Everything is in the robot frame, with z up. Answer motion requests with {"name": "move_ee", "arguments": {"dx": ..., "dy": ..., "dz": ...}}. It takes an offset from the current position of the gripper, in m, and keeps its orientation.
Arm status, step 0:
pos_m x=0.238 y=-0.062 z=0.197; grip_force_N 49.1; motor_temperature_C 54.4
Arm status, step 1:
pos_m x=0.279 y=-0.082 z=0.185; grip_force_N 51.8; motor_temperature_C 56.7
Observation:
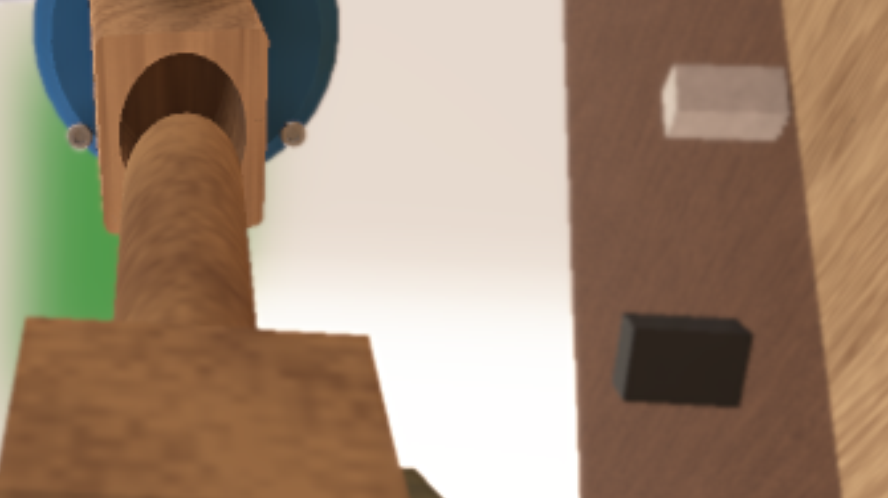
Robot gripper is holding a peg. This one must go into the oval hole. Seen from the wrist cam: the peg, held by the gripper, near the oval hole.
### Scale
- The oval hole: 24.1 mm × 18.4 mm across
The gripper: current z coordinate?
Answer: 0.185 m
